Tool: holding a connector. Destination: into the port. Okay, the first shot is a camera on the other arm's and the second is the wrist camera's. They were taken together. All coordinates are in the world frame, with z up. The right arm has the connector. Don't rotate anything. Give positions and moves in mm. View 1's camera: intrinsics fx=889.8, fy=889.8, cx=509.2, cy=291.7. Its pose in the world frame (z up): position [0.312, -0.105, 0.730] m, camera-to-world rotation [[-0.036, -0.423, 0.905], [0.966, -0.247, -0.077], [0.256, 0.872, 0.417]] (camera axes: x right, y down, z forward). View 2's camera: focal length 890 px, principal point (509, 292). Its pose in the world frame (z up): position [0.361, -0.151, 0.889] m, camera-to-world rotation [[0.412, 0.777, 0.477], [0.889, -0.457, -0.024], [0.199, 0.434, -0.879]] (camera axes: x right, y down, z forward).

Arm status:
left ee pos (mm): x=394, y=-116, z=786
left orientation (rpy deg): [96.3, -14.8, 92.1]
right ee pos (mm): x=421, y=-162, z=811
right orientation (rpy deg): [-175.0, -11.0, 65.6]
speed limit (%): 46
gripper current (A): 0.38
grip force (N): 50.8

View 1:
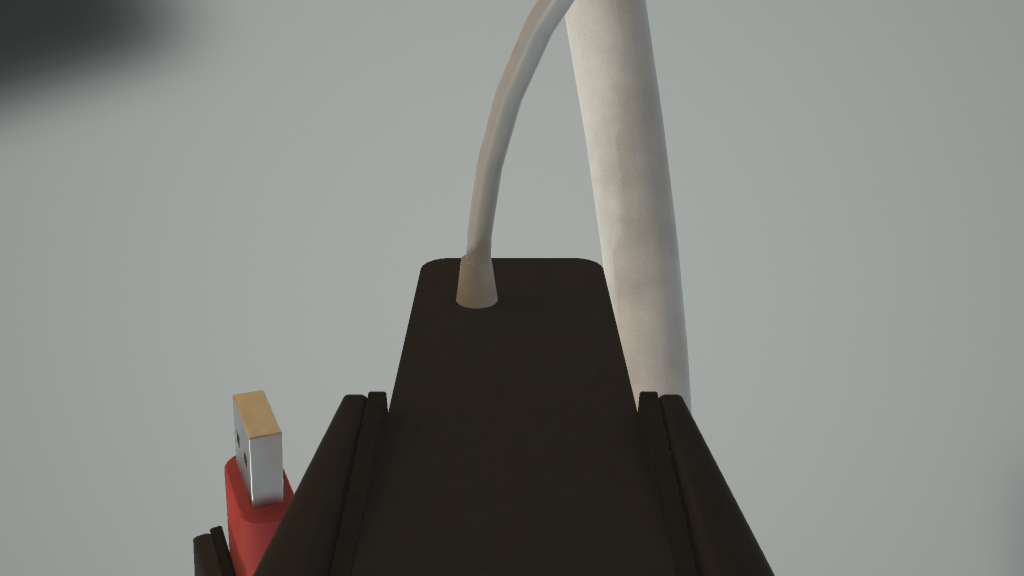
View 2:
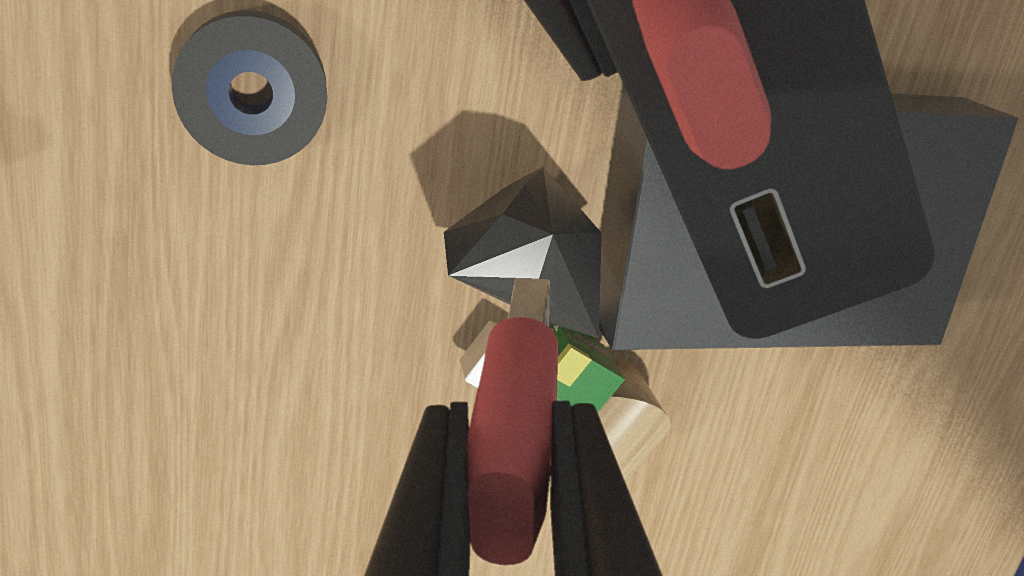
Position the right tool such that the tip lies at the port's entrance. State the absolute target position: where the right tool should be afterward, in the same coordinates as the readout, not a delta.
x=422, y=-132, z=819
